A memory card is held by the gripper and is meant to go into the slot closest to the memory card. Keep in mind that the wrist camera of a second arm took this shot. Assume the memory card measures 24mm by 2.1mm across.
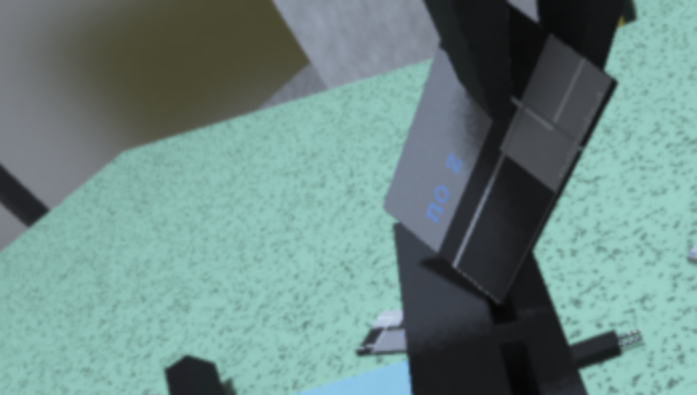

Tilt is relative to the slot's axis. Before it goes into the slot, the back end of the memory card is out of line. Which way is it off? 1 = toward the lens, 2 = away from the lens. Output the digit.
2

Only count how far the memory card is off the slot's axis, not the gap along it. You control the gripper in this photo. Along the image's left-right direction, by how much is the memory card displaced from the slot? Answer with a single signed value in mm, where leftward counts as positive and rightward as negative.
+6.7 mm

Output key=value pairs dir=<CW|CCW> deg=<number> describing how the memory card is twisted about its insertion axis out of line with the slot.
dir=CCW deg=43

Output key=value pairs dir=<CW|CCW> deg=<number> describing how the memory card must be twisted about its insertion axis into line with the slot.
dir=CW deg=43

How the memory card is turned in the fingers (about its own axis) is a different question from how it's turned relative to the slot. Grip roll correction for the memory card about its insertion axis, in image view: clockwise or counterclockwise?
clockwise

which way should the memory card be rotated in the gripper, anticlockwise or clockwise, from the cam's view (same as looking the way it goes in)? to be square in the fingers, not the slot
clockwise

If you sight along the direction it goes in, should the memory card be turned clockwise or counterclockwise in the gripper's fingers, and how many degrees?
Clockwise, 27 degrees

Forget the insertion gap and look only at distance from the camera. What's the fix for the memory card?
Move it away from the camera.

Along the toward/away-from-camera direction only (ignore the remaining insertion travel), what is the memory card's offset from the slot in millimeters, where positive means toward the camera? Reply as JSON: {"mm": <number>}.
{"mm": 1.4}

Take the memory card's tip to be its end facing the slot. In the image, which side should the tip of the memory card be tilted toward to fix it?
Right

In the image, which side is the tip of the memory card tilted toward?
Left

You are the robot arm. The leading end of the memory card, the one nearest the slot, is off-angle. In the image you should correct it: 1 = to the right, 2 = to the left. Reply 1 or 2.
1
